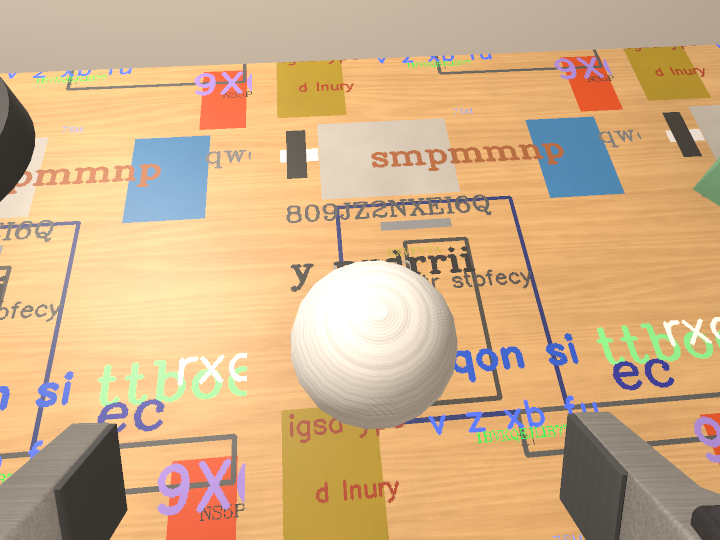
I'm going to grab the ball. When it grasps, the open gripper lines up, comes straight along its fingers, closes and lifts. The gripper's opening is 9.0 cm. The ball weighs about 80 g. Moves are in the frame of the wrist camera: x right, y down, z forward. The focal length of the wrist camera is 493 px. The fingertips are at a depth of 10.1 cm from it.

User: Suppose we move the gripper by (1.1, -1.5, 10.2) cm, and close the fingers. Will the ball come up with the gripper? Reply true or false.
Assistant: true
